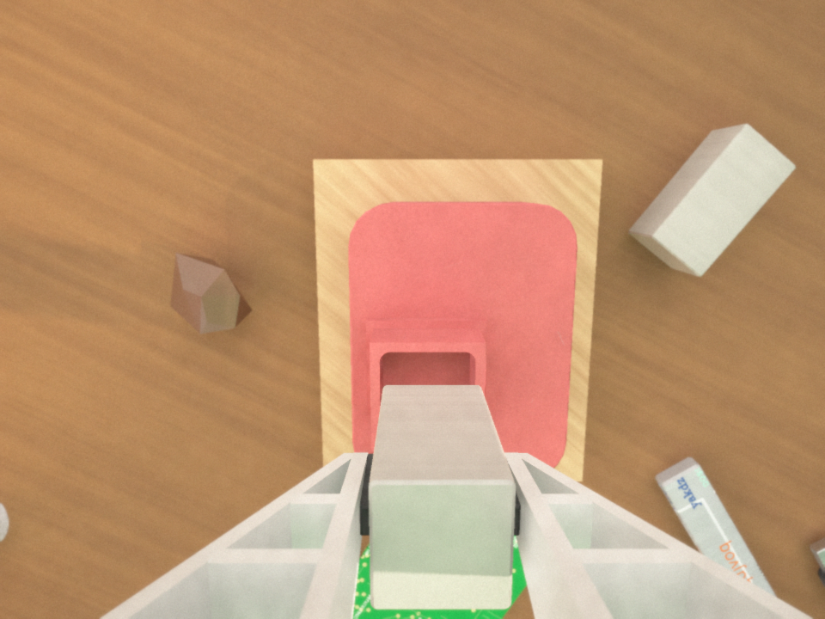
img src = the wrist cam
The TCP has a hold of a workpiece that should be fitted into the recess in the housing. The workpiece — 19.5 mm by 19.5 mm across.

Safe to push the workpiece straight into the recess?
No. Shift the workpiece 1.1 mm away from the camera. Then guide it straight in.
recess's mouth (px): (427, 397)
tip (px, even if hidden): (431, 430)
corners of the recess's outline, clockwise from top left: (379, 352), (476, 352), (474, 442), (380, 442)
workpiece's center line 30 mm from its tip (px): (438, 511)
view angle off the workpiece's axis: 23 deg
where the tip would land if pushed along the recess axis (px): (428, 393)
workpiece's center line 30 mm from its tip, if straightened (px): (438, 511)
